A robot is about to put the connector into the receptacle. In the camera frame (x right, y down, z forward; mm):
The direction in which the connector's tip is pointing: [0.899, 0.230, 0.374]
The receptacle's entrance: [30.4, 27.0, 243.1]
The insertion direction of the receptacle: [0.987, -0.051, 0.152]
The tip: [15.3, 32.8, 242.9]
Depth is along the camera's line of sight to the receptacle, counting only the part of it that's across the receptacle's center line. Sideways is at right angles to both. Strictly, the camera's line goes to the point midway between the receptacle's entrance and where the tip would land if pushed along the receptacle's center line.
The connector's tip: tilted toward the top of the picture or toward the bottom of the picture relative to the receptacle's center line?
down
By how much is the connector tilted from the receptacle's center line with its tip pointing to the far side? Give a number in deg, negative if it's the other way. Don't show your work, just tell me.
16
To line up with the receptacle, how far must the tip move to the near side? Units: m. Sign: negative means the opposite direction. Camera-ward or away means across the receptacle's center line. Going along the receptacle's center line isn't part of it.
0.0028
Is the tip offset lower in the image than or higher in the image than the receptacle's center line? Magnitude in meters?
0.0048 m lower
